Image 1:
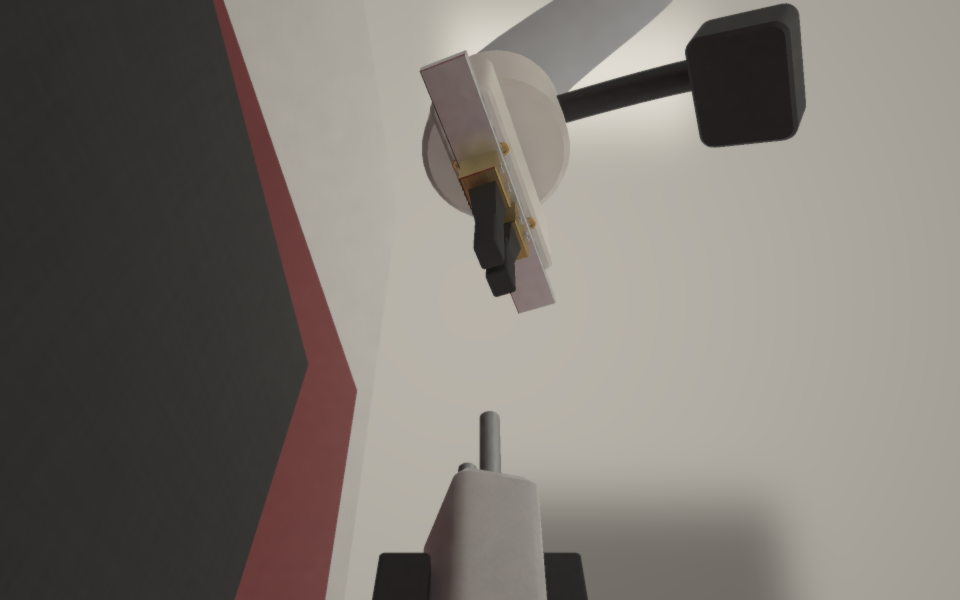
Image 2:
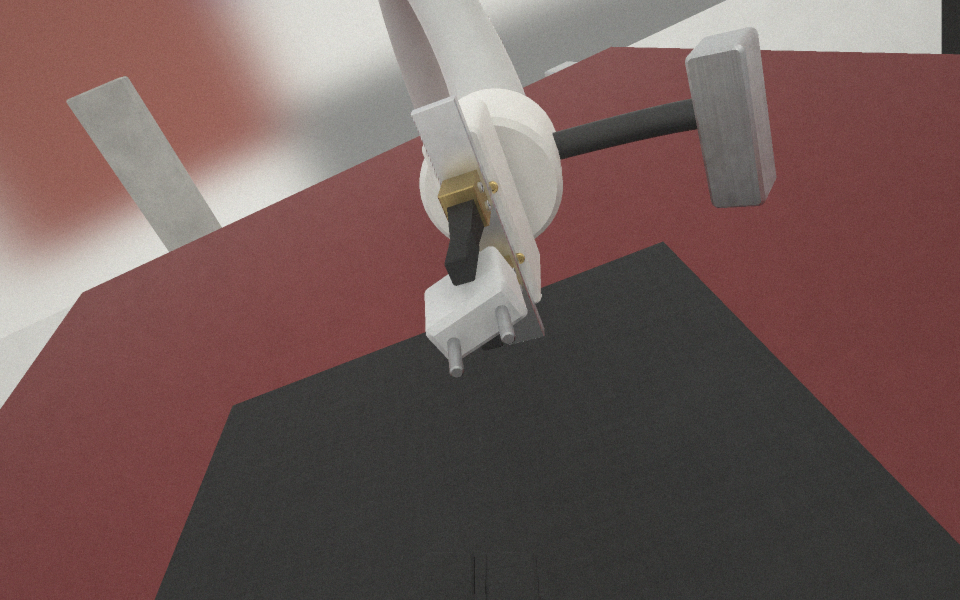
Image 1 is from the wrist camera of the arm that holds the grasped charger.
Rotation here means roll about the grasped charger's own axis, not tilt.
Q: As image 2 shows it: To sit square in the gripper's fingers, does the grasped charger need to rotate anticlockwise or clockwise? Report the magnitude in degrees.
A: 15° clockwise
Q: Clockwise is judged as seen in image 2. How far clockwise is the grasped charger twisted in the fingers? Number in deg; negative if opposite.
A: -15
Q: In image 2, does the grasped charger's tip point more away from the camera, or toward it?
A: toward
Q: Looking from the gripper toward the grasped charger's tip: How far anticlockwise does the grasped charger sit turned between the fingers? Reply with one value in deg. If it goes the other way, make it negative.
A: -15
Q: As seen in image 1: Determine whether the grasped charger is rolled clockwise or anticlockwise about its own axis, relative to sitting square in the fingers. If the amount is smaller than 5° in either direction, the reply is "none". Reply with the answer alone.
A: clockwise
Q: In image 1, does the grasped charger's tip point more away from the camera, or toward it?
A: away
